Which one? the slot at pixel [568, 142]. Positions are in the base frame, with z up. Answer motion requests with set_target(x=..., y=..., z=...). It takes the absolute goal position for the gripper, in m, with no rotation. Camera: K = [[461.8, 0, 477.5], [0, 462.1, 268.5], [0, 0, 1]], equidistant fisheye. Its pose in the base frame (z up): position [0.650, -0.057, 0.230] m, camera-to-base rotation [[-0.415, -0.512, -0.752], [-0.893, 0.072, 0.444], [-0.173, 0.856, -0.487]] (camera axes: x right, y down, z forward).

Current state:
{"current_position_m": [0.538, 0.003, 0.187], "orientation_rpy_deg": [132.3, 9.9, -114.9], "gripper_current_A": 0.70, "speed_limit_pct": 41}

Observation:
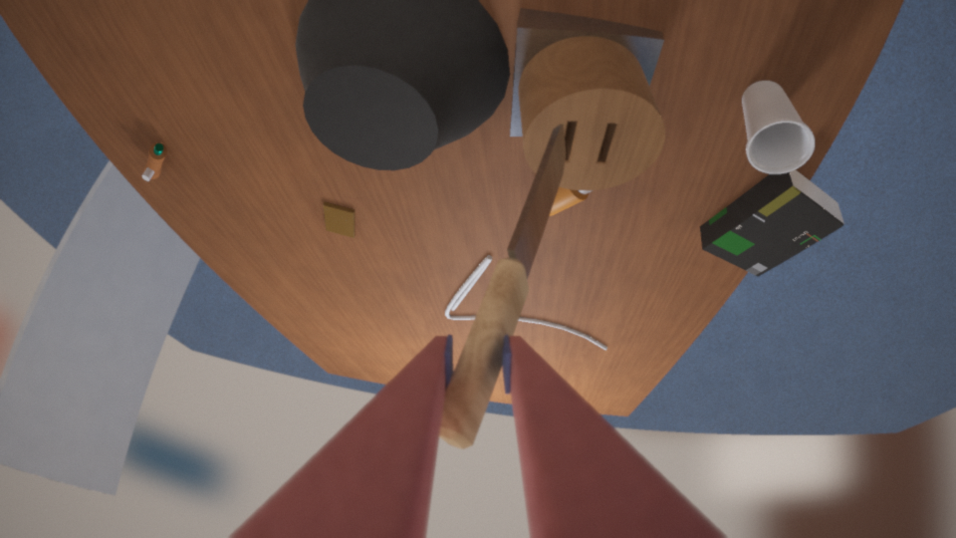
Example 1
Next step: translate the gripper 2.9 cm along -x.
set_target(x=0.509, y=0.003, z=0.187)
